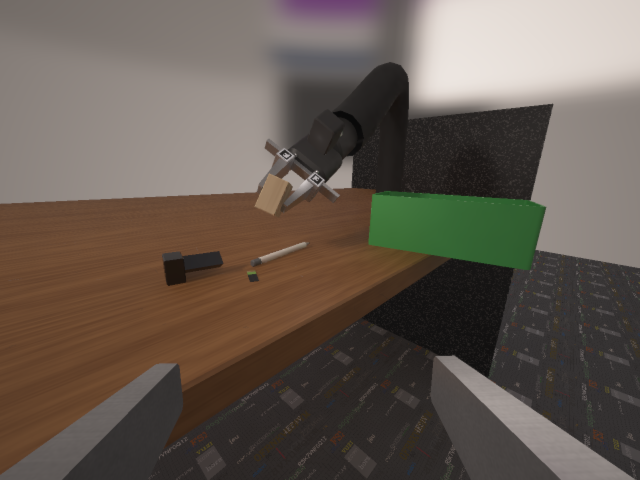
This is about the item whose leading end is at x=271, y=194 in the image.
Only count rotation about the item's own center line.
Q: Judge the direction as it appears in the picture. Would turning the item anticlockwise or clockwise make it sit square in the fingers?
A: clockwise
